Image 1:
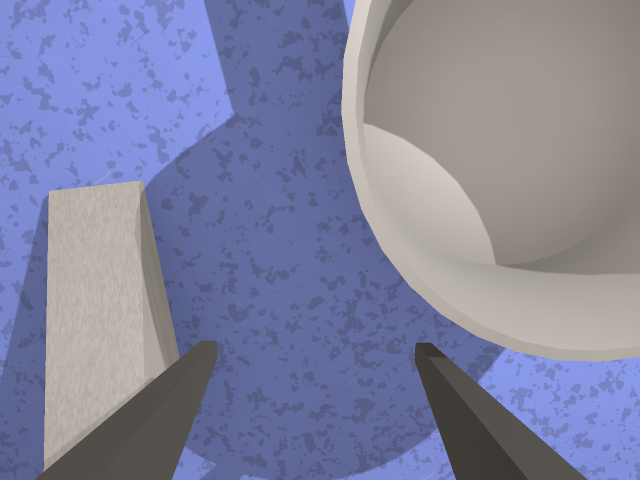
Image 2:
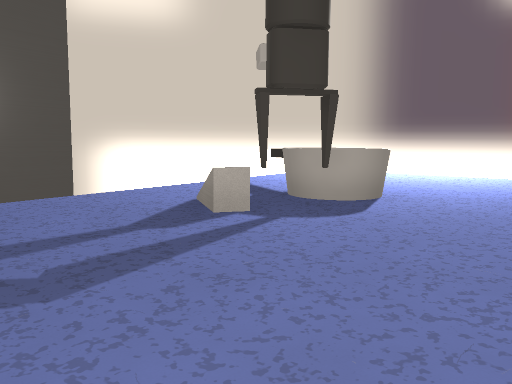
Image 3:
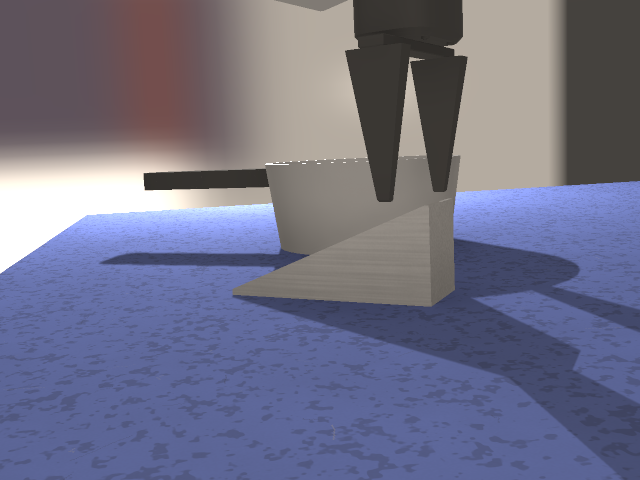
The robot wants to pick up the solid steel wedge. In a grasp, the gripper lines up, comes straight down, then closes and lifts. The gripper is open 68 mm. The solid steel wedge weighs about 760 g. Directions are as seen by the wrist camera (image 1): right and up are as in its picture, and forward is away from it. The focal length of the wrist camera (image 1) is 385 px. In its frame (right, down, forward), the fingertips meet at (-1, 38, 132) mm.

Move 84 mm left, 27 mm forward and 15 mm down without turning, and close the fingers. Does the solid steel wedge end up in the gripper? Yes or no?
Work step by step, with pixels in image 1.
Open fingertips: (30, 365) and (195, 367)
Their height above the table: 18 mm
Way in: clear.
The fingers overlap it by 18 mm from their tips.
Width at the pads: 39 mm
Once gripped, the pads press on it about 5° from head-on.
Weight: about 760 g
Center of mass: (115, 351), 6 mm horizontally from the middle of where it's gripped
The pads can hold that.
Answer: Yes

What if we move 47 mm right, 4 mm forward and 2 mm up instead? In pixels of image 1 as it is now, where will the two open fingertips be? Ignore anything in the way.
(353, 339) and (545, 341)
